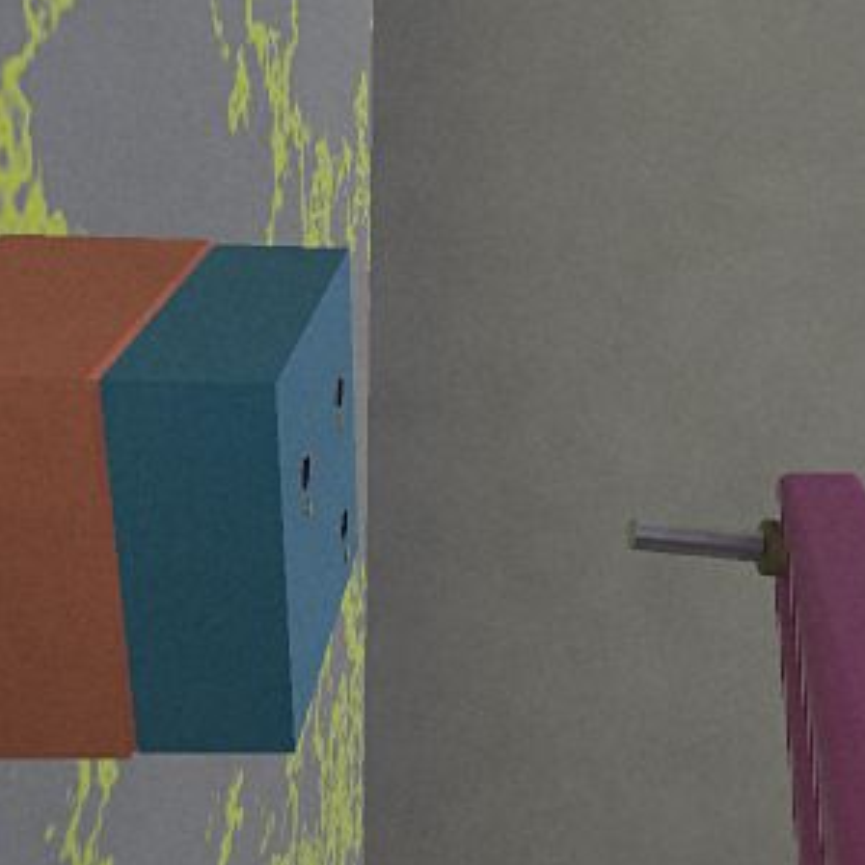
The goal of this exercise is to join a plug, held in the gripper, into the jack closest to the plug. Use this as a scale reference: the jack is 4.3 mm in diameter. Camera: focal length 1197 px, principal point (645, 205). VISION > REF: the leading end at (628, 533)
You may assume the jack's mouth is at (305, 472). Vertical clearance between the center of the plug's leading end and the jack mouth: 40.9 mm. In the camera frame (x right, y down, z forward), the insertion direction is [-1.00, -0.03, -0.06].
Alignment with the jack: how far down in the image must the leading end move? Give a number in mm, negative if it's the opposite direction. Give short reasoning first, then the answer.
Leading end at (628, 533), jack at (305, 472)
Gap along the axis ≈ 40.9 mm
Pushed straight in, it lands at (299, 528)
Its miss has a component of 55.8 px down in the image
Scale that way ≈ 8.25 px/mm
Offset = 55.8 / 8.25 = 6.8 mm
Final answer: -6.8
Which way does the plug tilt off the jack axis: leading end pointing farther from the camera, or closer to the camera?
Closer
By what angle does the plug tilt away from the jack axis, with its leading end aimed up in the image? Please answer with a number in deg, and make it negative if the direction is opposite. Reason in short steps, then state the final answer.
Leading end at (628, 533)
10 mm back along its center line: (704, 540)
If it were straight, that would be at (707, 534)
The difference has a component of 7.1 px down in the image
At about 8.15 px/mm, that's 7.1 / 8.15 = 0.9 mm
Its back end leans asin(0.9 / 10) = 5° that way, so its leading end points up in the image
Final answer: +5
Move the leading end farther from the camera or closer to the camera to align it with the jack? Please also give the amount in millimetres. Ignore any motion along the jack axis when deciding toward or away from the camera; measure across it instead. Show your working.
Leading end at (628, 533), jack at (305, 472)
Gap along the axis ≈ 40.9 mm
Pushed straight in, it lands at (299, 528)
Its miss has a component of 2.1 px closer to the camera
Scale that way ≈ 1.69 px/mm
Offset = 2.1 / 1.69 = 1.2 mm
Final answer: 1.2 mm farther
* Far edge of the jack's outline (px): (309, 473)
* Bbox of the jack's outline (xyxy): [301, 455, 309, 490]
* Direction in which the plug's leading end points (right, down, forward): [-0.97, -0.15, -0.19]
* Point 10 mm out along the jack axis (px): (385, 474)
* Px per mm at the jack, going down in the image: 8.1
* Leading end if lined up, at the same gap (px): (628, 478)
